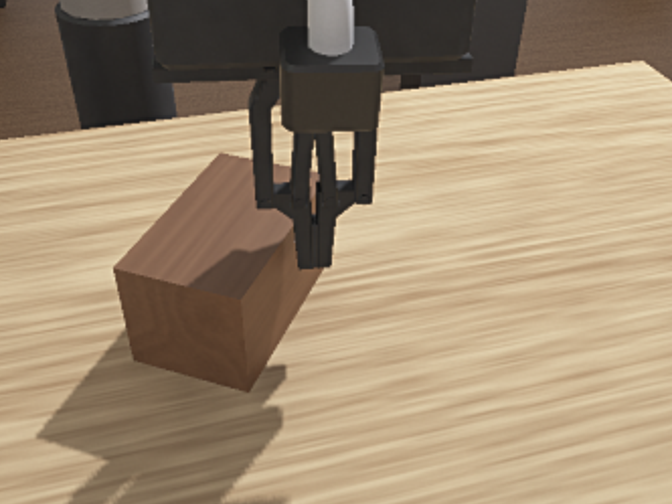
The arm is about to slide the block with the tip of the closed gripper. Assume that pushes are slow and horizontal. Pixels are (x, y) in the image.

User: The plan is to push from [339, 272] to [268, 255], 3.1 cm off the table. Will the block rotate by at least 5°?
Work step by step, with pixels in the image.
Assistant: In the image, it goes mostly left.
The center of mass is at [233, 265]. Projected to the push's height, it's at [233, 259].
The push's line passes above the center of mass.
Pushing left, above the center of mass, turns it counterclockwise.
Answer: Yes
